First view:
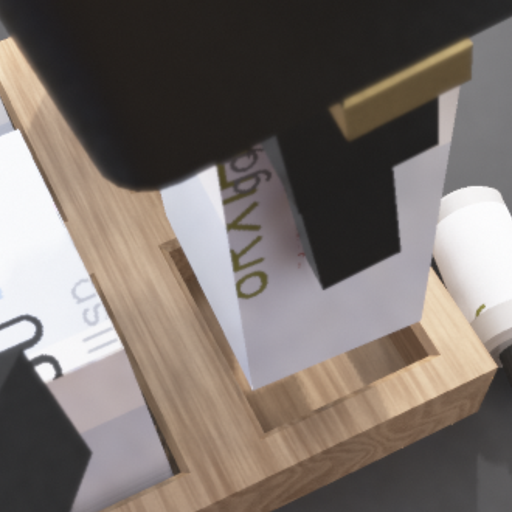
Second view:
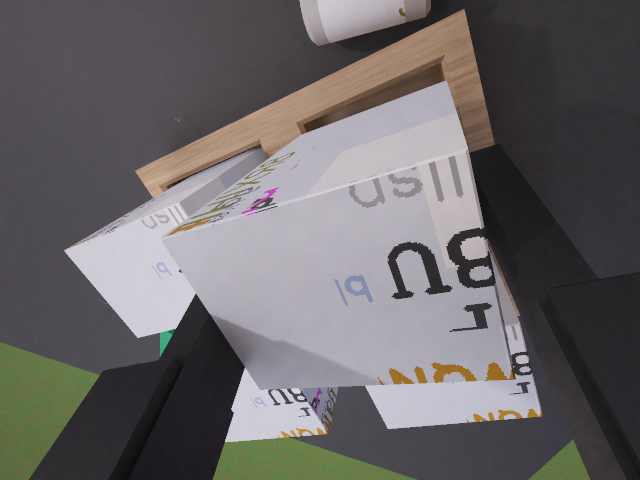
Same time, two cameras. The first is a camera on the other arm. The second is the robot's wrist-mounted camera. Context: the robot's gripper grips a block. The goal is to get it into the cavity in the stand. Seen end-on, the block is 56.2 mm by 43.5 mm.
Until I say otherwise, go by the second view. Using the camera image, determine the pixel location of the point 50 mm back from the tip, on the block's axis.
[363, 222]
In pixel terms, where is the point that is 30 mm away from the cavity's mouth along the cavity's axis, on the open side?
[381, 172]
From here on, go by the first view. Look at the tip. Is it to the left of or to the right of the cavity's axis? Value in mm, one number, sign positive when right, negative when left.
-1.4
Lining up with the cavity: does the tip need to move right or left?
right
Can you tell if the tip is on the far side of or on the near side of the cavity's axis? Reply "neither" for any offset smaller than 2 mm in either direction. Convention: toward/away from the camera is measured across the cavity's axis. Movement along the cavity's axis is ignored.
neither
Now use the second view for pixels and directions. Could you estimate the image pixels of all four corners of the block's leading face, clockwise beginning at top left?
[300, 134], [446, 80], [471, 197], [339, 228]
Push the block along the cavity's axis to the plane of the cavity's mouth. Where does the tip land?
[386, 154]
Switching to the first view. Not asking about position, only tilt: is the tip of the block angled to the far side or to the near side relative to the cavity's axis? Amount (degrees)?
near side, 4 degrees
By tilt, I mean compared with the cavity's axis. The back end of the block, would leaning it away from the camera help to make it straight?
No
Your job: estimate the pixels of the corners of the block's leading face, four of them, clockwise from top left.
[166, 217], [319, 158], [421, 321], [252, 391]
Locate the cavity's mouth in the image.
[294, 298]
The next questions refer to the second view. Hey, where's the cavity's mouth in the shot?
[386, 151]
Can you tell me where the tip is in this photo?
[384, 165]
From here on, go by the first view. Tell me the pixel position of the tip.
[288, 267]
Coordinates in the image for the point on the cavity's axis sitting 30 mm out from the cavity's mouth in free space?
[293, 233]
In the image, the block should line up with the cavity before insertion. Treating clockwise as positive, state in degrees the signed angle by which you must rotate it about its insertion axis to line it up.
-2°
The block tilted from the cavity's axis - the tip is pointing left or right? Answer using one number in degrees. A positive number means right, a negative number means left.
2
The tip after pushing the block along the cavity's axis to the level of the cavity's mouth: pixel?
[289, 300]
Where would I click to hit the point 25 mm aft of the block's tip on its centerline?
[283, 201]
